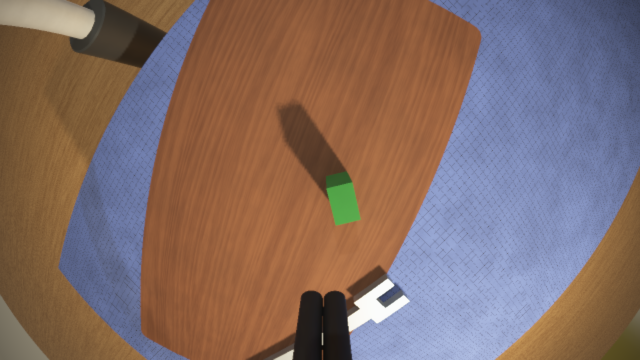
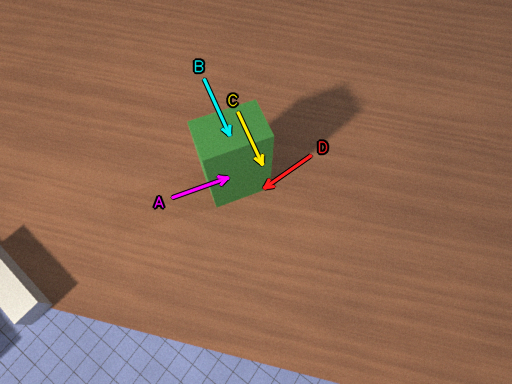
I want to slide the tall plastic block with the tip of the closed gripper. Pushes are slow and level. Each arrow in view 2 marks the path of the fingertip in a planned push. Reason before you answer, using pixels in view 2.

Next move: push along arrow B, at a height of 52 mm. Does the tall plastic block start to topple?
Center of mass: (234, 159)
Path: (204, 79) to (229, 134)
The push is 52 mm up, and the edge of the base is 12 mm past the center of mass.
Tipping takes table friction over about 0.2, and most tables have more.
Answer: Yes
